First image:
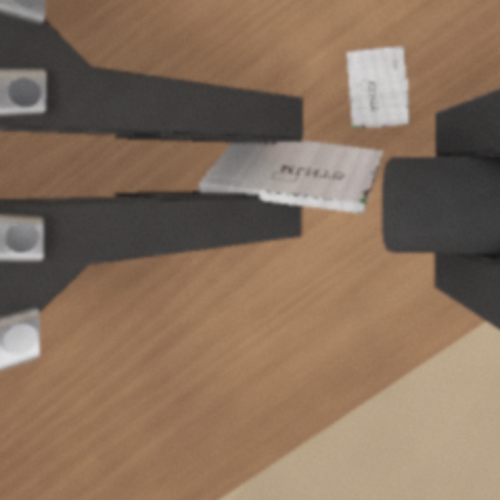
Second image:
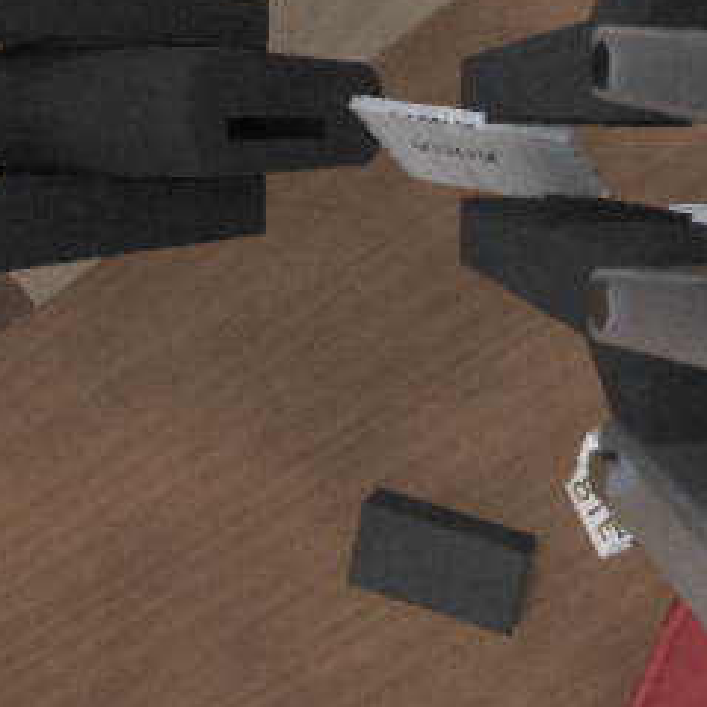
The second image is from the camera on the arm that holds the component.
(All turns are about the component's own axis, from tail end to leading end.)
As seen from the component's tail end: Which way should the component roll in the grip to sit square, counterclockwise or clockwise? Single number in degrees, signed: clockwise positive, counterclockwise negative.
-27
